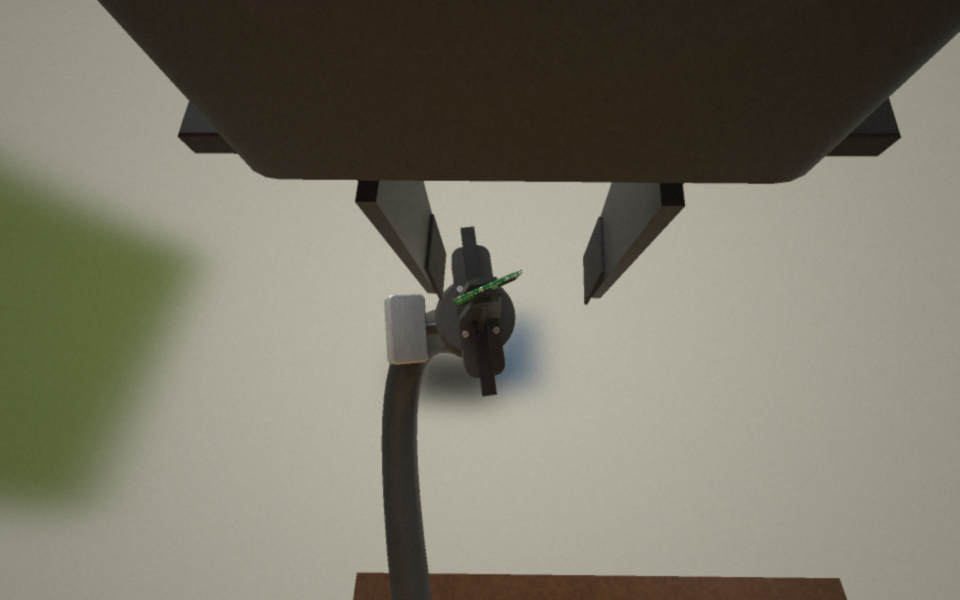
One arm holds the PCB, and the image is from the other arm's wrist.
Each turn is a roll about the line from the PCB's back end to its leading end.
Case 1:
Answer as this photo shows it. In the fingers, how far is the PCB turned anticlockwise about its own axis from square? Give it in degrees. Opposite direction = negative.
16.1
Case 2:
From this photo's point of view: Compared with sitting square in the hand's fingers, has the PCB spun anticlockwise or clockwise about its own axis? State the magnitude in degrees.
Anticlockwise, 16.1°
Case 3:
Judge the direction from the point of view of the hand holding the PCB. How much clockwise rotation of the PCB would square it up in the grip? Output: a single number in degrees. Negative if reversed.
-16.1
